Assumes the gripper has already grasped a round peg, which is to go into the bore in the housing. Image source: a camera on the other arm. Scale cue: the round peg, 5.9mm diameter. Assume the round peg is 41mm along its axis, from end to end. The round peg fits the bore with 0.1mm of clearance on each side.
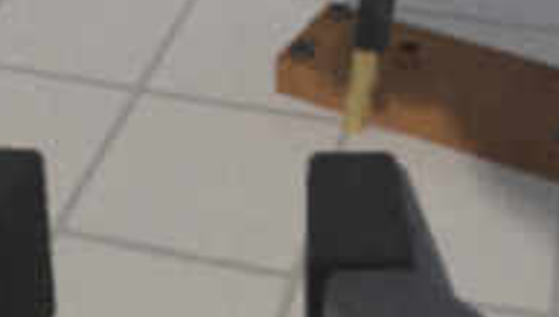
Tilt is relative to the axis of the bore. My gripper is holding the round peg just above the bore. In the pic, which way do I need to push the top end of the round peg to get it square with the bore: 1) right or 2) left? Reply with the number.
2
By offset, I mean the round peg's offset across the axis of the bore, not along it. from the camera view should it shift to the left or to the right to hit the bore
to the right
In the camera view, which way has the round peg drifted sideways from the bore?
To the left
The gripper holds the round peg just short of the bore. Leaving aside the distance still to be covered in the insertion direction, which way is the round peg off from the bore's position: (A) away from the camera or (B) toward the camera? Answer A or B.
B
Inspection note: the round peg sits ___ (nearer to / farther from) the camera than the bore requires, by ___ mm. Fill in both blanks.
Nearer to, 37.0 mm
